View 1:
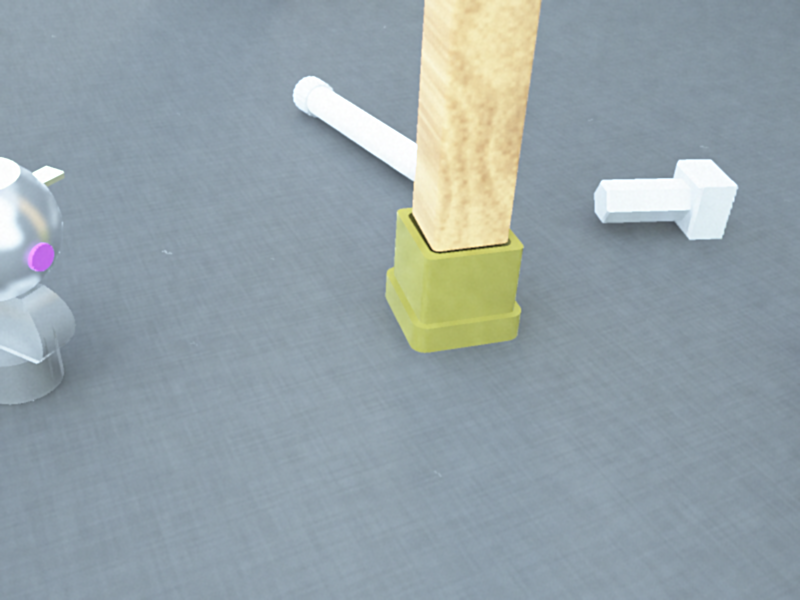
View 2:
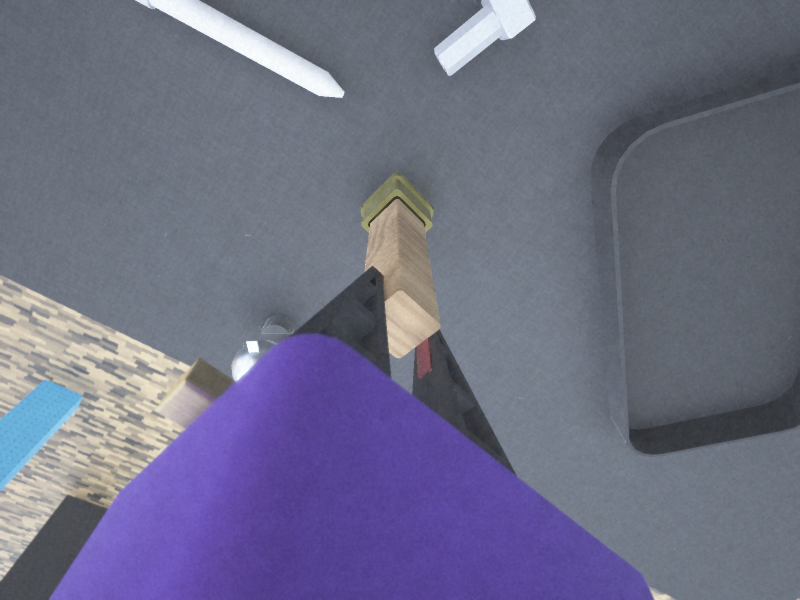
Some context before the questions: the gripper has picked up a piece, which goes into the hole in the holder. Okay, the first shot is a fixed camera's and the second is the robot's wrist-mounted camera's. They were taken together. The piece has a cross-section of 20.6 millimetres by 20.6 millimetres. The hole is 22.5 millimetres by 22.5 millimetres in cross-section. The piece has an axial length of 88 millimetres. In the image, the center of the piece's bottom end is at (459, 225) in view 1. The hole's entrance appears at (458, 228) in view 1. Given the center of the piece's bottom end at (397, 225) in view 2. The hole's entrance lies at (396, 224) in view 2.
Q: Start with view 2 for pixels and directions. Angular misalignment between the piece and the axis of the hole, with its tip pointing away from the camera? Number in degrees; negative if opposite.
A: -3
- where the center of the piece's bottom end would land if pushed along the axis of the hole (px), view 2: (397, 224)
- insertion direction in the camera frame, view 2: [0.00, -0.49, 0.87]
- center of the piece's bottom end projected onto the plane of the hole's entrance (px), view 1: (458, 228)
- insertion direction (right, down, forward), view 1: [-0.05, 0.82, 0.56]
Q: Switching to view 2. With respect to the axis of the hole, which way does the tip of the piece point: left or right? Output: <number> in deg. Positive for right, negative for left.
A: -1
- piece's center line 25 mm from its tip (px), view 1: (467, 140)
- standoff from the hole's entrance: 1 mm
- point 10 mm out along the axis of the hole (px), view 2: (396, 231)
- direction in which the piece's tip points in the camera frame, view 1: [-0.04, 0.80, 0.60]
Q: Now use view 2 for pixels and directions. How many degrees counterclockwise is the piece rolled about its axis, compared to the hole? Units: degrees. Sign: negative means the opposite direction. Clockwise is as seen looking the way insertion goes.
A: -1
